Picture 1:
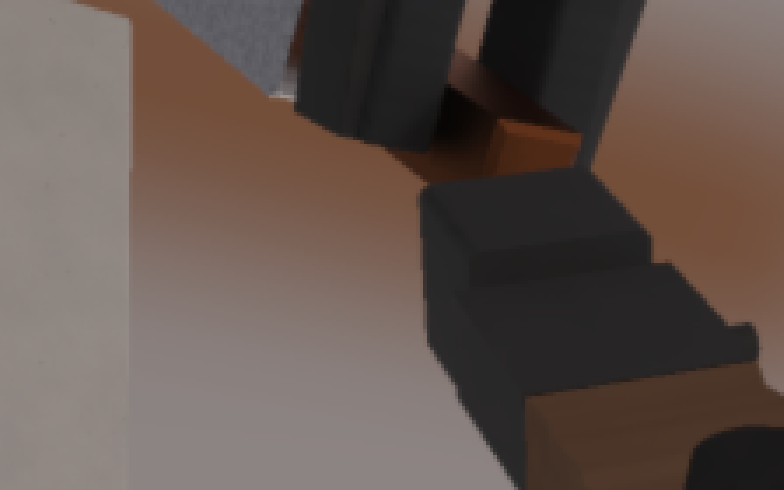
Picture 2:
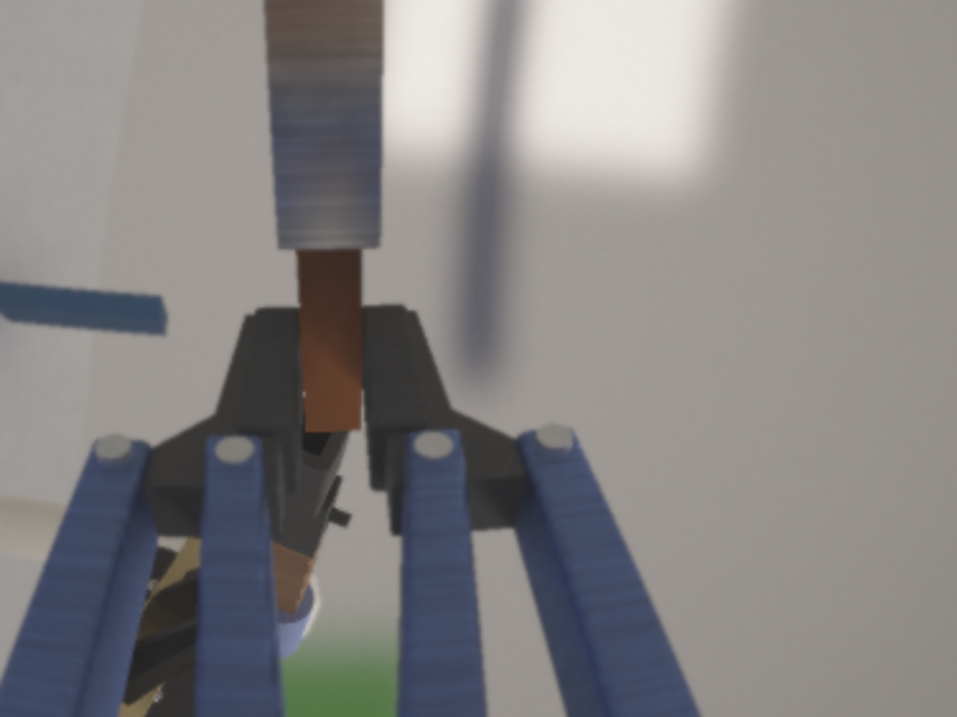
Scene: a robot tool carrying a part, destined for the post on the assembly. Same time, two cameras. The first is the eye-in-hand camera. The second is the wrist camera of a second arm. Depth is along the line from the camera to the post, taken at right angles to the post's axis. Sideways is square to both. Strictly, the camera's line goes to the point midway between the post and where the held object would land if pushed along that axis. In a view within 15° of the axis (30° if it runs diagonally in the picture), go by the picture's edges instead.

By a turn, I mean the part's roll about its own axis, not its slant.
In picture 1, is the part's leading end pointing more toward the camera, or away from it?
Away
